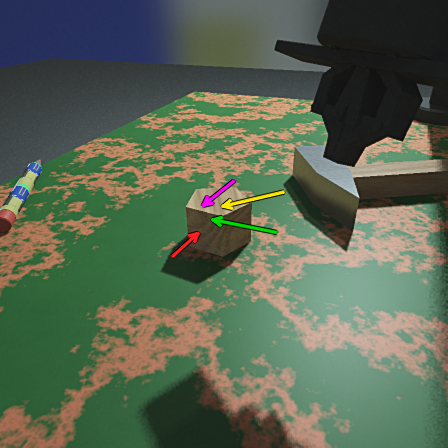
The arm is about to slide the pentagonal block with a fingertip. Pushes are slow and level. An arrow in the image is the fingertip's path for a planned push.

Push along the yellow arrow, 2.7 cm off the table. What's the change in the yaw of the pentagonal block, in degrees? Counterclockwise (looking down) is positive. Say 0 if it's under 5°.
0
